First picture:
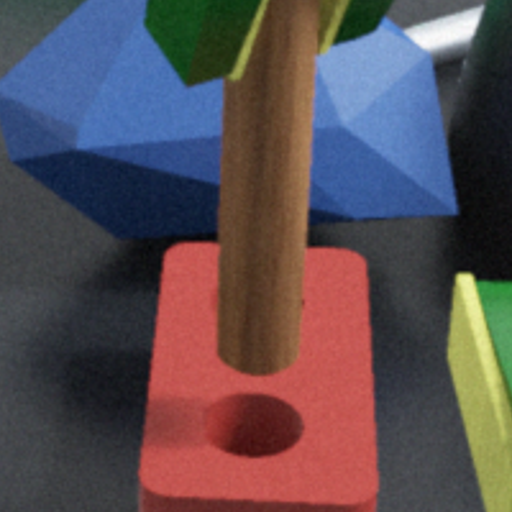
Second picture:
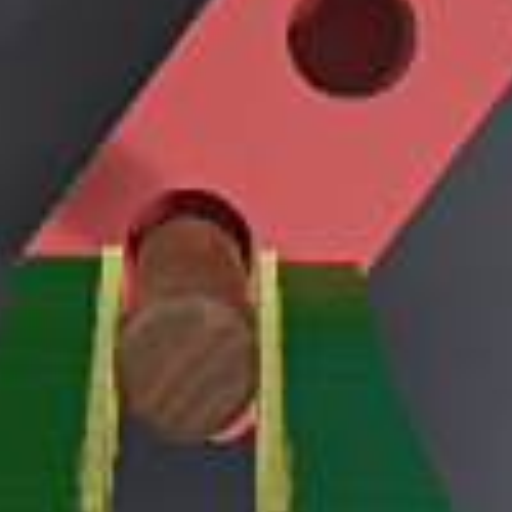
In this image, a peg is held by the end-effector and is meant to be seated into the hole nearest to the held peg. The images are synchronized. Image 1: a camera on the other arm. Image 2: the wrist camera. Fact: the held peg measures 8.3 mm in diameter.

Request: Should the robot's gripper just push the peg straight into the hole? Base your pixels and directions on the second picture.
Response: Yes. It's lined up and straight, so slide it straight in.
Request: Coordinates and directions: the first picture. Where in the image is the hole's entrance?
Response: (252,424)
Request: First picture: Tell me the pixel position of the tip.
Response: (257,355)
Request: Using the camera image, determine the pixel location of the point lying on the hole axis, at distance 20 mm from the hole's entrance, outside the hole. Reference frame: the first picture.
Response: (259,261)
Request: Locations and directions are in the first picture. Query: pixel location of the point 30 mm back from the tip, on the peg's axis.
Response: (268,88)
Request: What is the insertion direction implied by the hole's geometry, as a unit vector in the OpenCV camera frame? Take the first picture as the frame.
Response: [-0.01, 0.84, 0.54]
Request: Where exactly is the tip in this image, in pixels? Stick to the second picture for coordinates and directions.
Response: (189,270)
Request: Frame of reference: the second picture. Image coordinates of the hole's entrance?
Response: (189,253)
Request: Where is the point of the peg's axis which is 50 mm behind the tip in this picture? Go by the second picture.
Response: (186,370)
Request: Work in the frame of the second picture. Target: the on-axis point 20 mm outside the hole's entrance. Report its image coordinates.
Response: (188,282)
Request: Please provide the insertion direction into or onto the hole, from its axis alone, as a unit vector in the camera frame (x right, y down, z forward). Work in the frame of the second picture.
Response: [-0.01, -0.08, 1.00]
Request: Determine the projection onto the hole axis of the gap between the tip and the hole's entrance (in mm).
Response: 9.0 mm
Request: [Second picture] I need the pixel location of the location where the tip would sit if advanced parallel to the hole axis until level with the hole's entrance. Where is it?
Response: (189,257)
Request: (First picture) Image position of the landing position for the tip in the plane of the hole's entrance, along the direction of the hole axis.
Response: (254,426)
